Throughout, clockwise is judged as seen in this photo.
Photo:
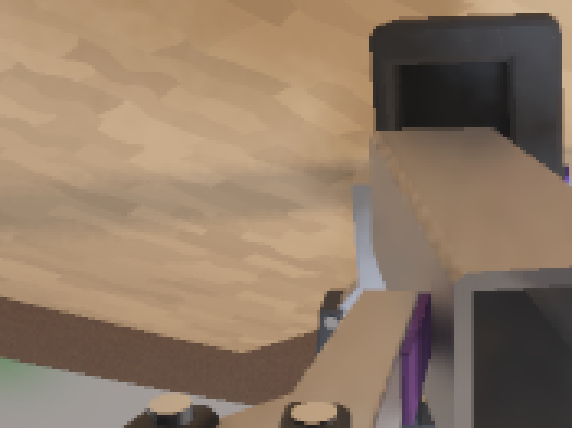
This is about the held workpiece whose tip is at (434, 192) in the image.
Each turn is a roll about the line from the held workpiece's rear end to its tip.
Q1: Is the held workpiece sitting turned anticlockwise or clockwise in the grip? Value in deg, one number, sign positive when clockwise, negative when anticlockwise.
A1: 0

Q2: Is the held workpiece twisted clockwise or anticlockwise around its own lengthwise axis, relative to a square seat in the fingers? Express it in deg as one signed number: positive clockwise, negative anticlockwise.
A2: 0

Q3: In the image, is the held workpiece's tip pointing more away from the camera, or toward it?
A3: Away
